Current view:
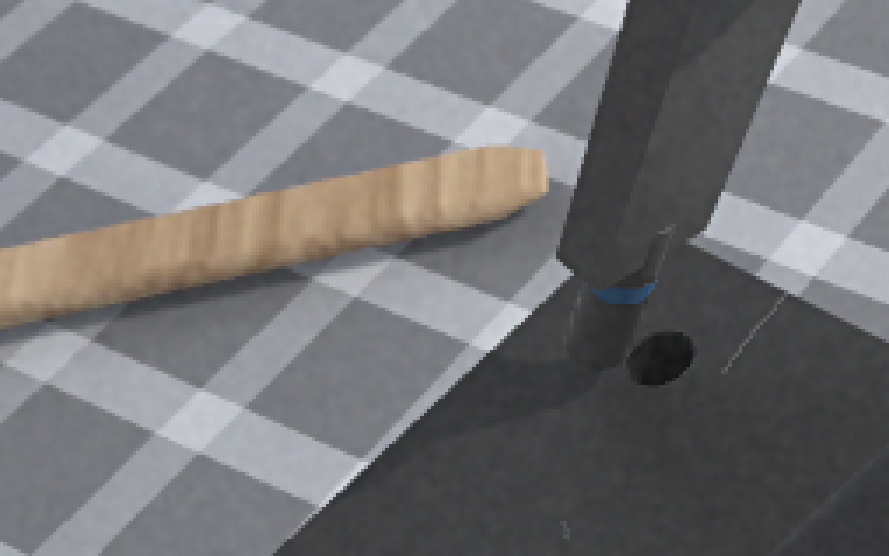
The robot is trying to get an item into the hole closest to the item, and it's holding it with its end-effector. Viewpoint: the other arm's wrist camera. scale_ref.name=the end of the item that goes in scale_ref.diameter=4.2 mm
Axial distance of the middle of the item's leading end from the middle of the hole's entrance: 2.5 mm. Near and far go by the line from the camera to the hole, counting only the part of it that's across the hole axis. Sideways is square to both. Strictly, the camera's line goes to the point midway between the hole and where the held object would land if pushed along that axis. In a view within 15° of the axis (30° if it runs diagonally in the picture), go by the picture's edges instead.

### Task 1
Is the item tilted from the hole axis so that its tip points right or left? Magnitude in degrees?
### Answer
Left, 28°
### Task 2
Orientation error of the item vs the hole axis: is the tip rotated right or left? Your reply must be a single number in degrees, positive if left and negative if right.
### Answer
28
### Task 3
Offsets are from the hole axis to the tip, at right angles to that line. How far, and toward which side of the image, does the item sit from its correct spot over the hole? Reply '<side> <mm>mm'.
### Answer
left 3.3mm
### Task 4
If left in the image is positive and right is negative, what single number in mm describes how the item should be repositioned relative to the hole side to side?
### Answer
-3.3 mm
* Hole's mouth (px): (658, 358)
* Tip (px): (596, 347)
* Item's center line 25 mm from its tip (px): (691, 76)
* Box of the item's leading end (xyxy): [563, 323, 628, 371]
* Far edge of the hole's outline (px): (648, 336)
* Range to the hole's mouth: 16.2 cm
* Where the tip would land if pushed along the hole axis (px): (607, 370)
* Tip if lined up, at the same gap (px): (647, 334)
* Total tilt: 29°
